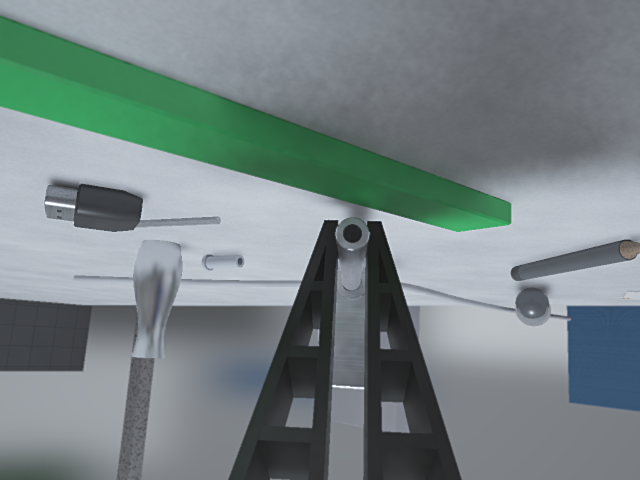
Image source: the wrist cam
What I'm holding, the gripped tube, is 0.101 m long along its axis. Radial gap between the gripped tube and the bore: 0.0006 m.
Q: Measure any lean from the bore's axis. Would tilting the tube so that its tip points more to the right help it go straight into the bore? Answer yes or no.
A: yes
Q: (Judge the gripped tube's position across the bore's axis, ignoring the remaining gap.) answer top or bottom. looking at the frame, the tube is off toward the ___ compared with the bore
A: bottom
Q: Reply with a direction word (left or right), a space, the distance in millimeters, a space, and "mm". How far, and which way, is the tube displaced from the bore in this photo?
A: right 2 mm
